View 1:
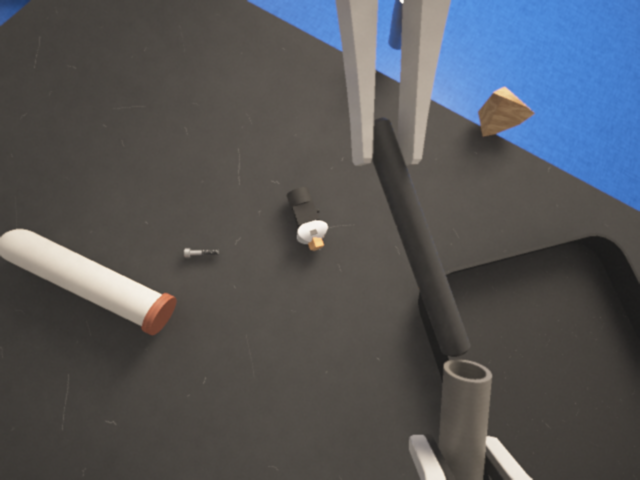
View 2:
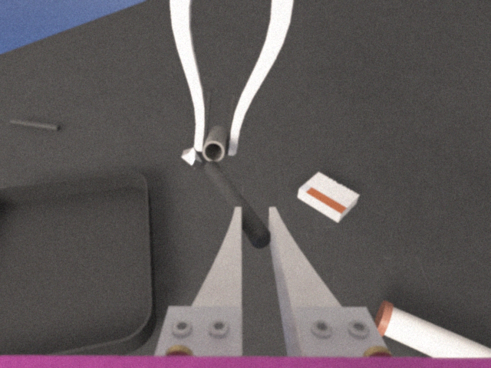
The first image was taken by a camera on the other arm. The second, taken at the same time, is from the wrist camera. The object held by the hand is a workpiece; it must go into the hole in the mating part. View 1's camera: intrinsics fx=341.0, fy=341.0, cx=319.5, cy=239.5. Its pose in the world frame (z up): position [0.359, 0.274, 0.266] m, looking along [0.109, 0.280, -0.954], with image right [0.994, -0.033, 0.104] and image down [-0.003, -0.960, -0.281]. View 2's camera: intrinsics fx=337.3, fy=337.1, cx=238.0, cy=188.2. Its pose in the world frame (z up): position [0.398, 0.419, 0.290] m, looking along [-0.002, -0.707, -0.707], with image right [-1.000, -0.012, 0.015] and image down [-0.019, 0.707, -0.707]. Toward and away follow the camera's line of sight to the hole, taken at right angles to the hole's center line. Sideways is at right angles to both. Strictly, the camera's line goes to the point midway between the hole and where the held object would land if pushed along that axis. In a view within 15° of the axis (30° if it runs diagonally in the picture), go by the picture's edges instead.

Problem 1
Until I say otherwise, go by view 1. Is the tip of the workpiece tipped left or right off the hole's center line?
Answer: right
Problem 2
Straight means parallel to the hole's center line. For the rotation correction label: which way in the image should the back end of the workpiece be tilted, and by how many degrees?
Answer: Right, 21°
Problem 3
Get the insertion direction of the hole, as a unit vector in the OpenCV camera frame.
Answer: [-0.01, 0.99, 0.14]
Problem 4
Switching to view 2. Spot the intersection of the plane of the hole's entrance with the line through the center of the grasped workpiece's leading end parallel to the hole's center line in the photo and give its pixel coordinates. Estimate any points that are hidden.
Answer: (211, 166)
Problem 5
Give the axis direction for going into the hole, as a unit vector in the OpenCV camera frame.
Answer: [0.01, -0.35, 0.94]
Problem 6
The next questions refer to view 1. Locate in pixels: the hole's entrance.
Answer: (467, 370)
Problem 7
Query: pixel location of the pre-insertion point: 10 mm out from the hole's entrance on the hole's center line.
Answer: (469, 337)
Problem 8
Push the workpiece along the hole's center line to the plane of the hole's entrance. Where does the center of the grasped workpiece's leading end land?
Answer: (456, 355)
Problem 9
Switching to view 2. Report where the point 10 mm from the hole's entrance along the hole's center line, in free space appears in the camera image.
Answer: (212, 156)
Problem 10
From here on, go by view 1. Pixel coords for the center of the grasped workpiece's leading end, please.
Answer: (457, 351)
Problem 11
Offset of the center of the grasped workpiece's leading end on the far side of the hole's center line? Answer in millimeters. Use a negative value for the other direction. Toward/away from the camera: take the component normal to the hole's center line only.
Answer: 8.4
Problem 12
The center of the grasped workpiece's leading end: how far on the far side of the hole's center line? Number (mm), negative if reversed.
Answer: 8.4
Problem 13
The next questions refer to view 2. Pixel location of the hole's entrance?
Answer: (213, 151)
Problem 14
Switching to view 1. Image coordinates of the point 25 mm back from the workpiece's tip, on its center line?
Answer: (430, 278)
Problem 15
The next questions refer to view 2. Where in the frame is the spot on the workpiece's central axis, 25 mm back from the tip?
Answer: (223, 185)
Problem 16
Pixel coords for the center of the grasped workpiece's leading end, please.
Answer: (210, 166)
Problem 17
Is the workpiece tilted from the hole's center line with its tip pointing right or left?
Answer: left
